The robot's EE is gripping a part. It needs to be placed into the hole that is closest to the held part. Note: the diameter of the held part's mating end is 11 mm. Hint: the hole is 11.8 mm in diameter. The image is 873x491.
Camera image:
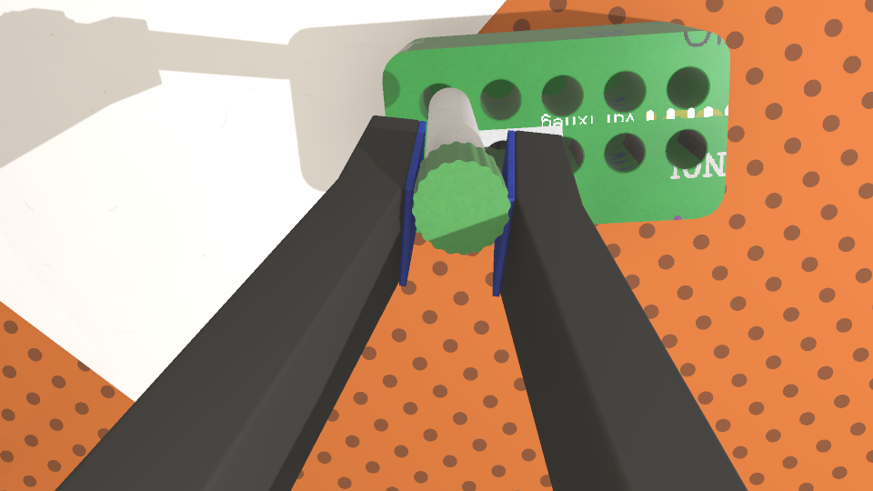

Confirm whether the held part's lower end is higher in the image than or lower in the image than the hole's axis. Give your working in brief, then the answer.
Leading end at (449, 108), hole at (439, 103)
Gap along the axis ≈ 28.3 mm
Pushed straight in, it lands at (453, 93)
Its miss has a component of 10.1 px up in the image
Scale that way ≈ 3.43 px/mm
Offset = 10.1 / 3.43 = 2.9 mm
=> higher
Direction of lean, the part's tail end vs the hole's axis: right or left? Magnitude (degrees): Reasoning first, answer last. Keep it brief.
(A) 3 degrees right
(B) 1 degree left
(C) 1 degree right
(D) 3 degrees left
Leading end at (449, 108)
50 mm back along its center line: (453, 142)
If it were straight, that would be at (440, 146)
The difference has a component of 13.6 px right
At about 4.98 px/mm, that's 13.6 / 4.98 = 2.7 mm
Its tail end leans asin(2.7 / 50) = 3° that way, so its leading end points left
=> A
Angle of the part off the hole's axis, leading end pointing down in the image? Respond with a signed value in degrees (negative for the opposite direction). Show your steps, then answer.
Leading end at (449, 108)
50 mm back along its center line: (453, 142)
If it were straight, that would be at (440, 146)
The difference has a component of 3.7 px up in the image
At about 4.93 px/mm, that's 3.7 / 4.93 = 0.8 mm
Its tail end leans asin(0.8 / 50) = 1° that way, so its leading end points down in the image
=> 1
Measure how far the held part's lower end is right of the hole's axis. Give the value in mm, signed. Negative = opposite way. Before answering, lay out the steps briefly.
Leading end at (449, 108), hole at (439, 103)
Gap along the axis ≈ 28.3 mm
Pushed straight in, it lands at (453, 93)
Its miss has a component of 14.6 px right
Scale that way ≈ 3.4 px/mm
Offset = 14.6 / 3.4 = 4.3 mm
=> 4.3
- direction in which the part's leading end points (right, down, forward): [0.00, -0.30, 0.95]
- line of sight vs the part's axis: 8 degrees
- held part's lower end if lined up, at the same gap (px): (433, 119)
